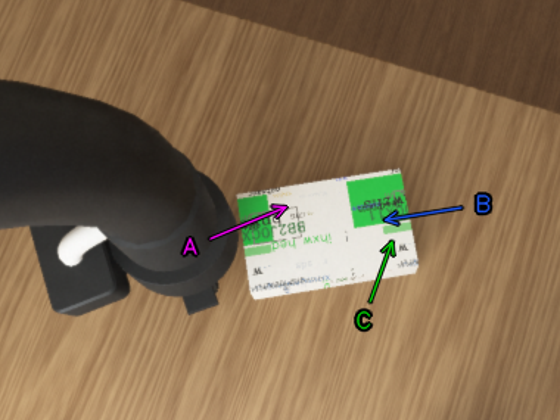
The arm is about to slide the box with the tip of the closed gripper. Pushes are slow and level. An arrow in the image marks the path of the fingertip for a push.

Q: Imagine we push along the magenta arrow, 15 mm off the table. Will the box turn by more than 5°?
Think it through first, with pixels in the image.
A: The push goes from (210, 238) to (285, 207).
In the image, it goes mostly right.
The center of mass is at (327, 234).
The push's line passes above the center of mass.
Pushing right, above the center of mass, turns it clockwise.
Answer: Yes
